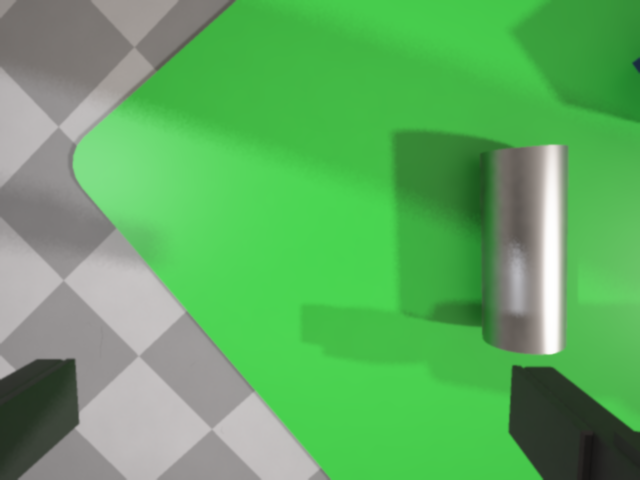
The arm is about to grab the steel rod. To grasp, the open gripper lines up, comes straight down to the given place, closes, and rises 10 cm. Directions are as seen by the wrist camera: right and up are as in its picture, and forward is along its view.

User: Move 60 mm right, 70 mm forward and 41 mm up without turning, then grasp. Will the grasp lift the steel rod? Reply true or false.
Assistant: true

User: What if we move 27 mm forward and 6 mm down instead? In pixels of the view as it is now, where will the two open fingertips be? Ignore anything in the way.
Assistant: (129, 377) and (467, 383)
